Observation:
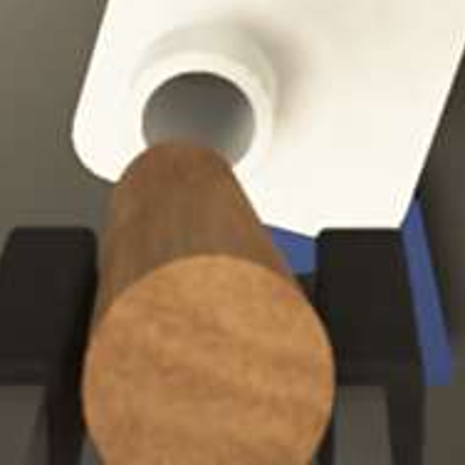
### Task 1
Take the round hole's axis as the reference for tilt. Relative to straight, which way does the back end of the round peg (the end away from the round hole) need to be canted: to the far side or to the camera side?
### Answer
Far side
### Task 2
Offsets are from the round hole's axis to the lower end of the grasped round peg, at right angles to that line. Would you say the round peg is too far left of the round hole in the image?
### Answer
Yes
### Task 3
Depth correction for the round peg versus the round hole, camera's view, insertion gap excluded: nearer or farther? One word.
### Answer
farther
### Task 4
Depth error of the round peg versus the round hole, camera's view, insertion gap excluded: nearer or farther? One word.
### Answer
nearer
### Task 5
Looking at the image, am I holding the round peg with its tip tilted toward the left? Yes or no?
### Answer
Yes
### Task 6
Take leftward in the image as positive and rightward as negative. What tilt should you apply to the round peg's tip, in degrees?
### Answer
-3°
